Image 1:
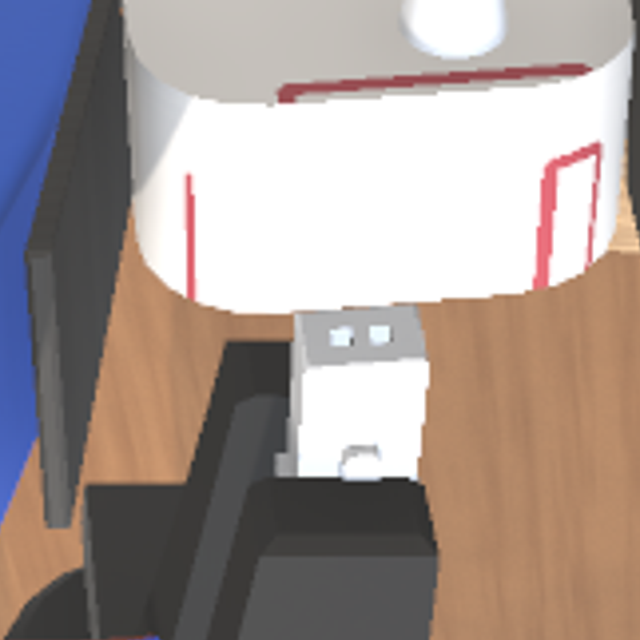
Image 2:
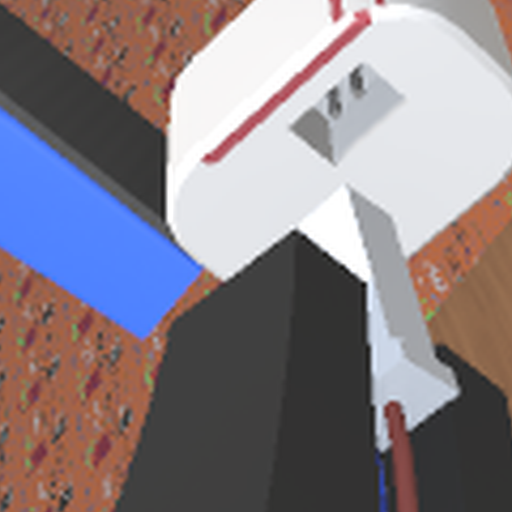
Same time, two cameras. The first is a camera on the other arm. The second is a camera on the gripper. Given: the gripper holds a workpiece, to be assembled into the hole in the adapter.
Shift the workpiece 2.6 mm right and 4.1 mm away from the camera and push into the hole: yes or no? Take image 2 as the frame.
No. That move goes the wrong way. Swing the workpiece's tail end 6° left and 8° towards the camera, pivoting on its tip. Shift the workpiece 2.6 mm right and 4.1 mm towards the camera. Then slide it straight in.

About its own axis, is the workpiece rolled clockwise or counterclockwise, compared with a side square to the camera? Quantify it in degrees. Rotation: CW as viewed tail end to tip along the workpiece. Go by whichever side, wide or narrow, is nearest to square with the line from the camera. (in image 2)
33° counterclockwise
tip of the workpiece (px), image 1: (361,335)
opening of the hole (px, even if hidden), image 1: (442,236)
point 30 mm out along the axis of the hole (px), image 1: (425,567)
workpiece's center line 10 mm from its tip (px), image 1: (354,427)
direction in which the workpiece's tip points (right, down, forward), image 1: [0.04, -0.64, -0.77]
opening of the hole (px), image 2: (348,114)
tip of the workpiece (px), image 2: (329,230)
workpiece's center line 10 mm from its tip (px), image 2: (354,326)
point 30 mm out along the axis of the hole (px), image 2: (385,363)
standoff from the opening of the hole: 9.4 mm
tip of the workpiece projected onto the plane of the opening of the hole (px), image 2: (321,163)
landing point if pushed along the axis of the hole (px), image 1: (364,225)

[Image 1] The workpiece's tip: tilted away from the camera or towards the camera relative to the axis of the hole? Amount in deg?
9° towards

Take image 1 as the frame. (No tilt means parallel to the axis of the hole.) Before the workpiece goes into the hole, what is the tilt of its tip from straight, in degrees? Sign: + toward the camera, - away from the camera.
+9°
